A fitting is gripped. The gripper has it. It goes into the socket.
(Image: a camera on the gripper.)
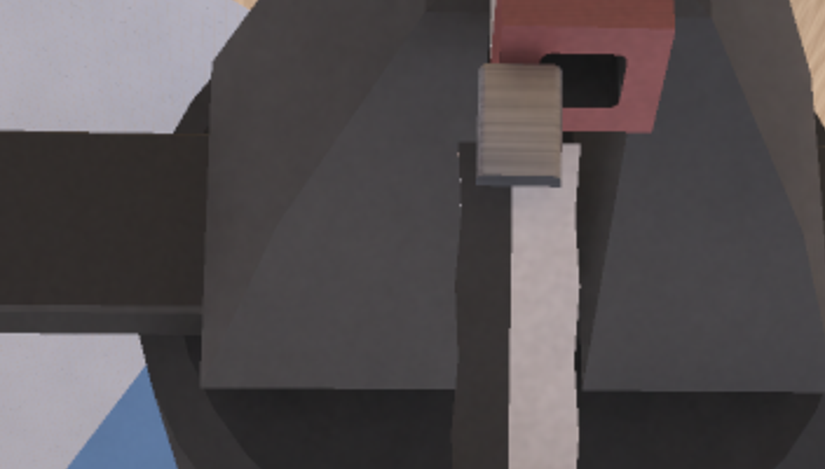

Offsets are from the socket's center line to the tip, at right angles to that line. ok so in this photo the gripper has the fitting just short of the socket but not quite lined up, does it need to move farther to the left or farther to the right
farther to the right
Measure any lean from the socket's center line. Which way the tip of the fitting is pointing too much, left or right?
It points too much to the right.
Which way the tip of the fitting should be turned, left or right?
It should be turned to the left.
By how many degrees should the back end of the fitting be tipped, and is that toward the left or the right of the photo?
3°, toward the right.
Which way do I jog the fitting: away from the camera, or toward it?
away
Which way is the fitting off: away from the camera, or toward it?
toward
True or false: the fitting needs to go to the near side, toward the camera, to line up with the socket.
False
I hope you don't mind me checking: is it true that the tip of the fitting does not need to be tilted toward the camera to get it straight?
Yes
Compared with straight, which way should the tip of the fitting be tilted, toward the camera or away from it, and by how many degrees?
Away from the camera, 9°
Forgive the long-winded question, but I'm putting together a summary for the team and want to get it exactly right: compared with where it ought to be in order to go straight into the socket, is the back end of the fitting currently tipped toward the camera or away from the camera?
Away
